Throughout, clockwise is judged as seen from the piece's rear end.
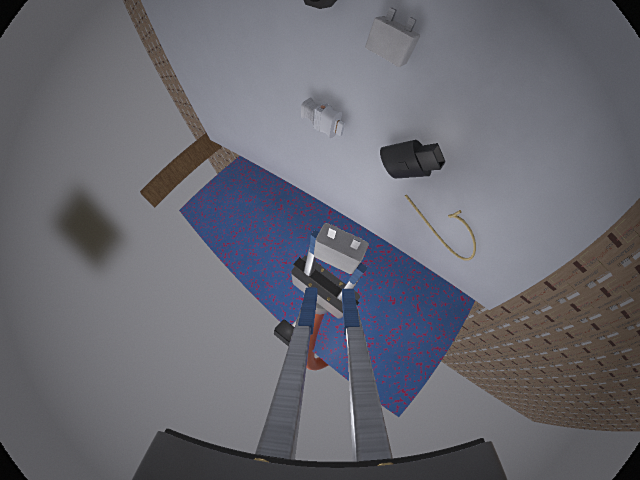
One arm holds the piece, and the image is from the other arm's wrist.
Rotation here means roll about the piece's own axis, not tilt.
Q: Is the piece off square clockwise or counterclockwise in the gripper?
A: clockwise

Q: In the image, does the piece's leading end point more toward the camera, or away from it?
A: toward
